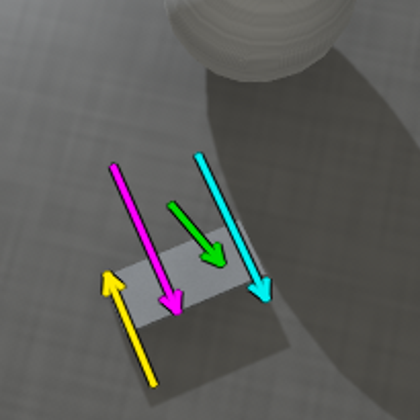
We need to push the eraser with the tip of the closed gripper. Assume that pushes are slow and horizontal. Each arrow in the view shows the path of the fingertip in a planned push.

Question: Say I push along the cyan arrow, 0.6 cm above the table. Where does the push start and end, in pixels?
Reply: From [198, 155] to [266, 298]

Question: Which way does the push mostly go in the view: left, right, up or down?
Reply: down

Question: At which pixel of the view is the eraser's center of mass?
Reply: [182, 278]

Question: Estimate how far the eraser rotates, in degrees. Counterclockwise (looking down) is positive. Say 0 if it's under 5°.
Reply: -58
